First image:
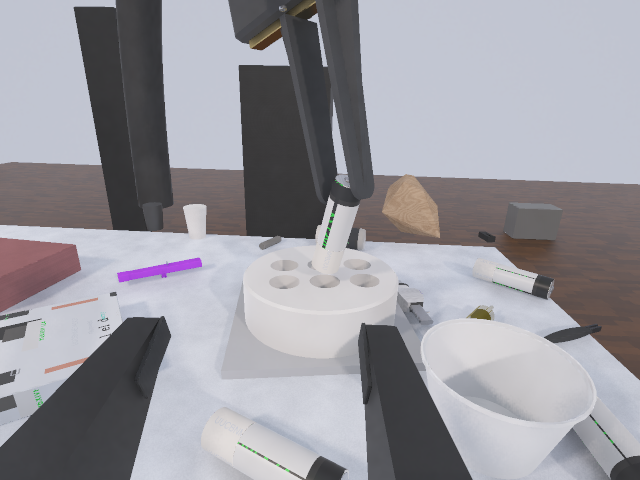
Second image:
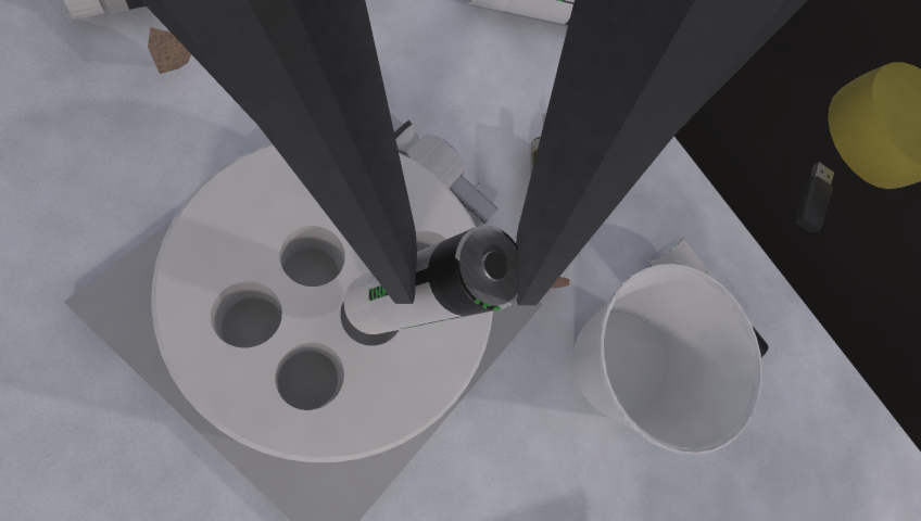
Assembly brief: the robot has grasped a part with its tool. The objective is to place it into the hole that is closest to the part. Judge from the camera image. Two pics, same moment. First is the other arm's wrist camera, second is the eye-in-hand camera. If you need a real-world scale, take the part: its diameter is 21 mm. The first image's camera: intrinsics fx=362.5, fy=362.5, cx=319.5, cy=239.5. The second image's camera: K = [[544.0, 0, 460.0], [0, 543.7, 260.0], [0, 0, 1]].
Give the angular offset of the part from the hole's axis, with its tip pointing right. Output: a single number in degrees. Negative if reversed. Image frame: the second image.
-17
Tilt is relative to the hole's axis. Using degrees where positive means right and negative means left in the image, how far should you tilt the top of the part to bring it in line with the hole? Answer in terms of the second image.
-17°
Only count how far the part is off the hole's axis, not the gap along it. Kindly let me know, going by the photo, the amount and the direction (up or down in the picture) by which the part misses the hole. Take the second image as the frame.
Up, 1.5 mm
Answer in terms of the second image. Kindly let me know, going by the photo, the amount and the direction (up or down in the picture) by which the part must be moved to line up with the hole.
Down, 1.5 mm
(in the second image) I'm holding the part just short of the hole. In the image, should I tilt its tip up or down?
Down
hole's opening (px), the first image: (324, 281)
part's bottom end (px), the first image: (325, 265)
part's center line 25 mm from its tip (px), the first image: (333, 238)
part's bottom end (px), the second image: (372, 304)
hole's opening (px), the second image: (372, 314)
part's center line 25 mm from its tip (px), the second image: (405, 293)
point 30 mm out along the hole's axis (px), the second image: (384, 298)
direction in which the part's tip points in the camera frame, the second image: [-0.55, 0.19, 0.81]
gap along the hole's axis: 11.8 mm
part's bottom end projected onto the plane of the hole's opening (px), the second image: (368, 309)
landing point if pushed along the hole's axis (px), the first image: (324, 279)
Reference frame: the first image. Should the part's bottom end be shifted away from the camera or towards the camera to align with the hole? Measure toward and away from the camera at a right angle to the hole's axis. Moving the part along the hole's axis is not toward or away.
towards
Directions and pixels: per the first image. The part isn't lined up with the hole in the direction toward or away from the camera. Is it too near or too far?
Too far
